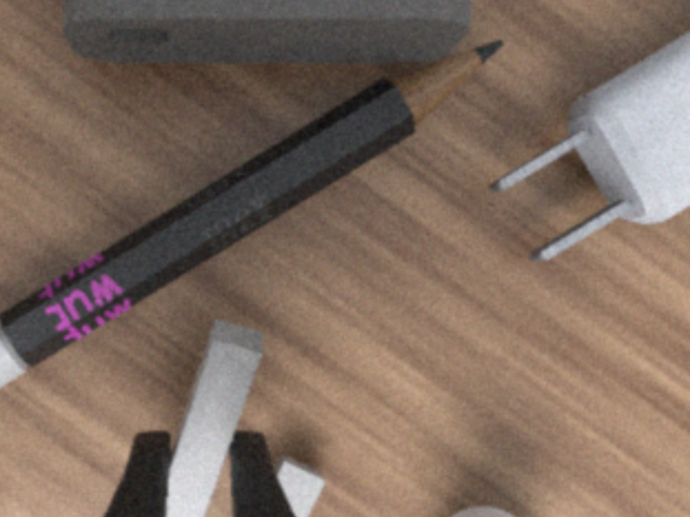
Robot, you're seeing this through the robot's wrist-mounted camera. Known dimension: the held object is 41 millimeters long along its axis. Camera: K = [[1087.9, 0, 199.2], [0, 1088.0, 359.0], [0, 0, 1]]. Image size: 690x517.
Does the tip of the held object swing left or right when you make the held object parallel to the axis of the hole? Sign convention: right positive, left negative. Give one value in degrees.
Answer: -16

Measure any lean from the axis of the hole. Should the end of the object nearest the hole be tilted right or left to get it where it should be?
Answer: left

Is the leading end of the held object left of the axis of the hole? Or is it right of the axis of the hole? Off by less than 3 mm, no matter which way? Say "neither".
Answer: right

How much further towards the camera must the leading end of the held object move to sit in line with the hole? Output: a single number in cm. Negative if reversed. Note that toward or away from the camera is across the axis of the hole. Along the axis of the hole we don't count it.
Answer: 0.08

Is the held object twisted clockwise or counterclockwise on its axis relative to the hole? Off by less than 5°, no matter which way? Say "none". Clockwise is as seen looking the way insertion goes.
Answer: none

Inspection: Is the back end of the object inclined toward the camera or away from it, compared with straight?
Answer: The back end is inclined 23° away from the camera.

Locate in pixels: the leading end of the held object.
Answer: (238, 335)

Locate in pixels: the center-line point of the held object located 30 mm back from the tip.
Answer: (182, 499)

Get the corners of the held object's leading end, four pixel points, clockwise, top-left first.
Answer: (214, 318), (262, 332), (262, 354), (212, 339)

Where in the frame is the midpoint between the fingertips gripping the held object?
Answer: (199, 441)

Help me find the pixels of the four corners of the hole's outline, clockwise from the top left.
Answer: (105, 29), (166, 29), (168, 42), (110, 42)

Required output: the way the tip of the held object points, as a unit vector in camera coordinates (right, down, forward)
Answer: [0.28, -0.86, -0.43]

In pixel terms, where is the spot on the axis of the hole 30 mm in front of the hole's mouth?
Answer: (138, 245)

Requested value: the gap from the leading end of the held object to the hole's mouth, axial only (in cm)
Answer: 4.32 cm

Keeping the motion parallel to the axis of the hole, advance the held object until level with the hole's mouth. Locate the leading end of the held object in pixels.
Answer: (239, 37)
